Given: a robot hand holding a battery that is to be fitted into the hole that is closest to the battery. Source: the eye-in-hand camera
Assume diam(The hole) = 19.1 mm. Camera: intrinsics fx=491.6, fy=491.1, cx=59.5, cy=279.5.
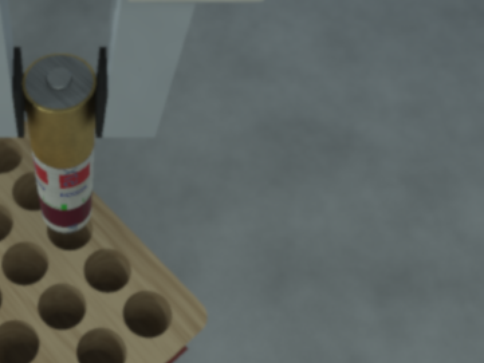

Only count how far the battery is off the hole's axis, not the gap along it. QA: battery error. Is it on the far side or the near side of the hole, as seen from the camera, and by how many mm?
Near side, 3.4 mm
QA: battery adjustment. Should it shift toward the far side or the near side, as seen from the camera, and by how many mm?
Far side, 3.4 mm
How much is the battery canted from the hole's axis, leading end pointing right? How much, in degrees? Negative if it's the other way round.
1
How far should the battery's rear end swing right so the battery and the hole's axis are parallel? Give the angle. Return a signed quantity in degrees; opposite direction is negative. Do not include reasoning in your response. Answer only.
1
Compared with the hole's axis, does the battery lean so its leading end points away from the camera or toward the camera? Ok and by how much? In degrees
toward, 1°
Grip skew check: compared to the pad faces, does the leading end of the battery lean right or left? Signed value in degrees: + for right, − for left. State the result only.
2
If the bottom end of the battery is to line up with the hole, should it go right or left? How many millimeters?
right, 1.3 mm
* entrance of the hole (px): (69, 229)
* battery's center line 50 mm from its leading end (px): (61, 121)
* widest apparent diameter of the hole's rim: 46 px
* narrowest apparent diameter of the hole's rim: 42 px
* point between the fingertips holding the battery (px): (60, 117)
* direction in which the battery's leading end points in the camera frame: [0.04, 0.35, 0.94]
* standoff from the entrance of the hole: 23.2 mm
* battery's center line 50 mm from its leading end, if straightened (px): (66, 123)
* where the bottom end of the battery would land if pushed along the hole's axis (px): (66, 236)
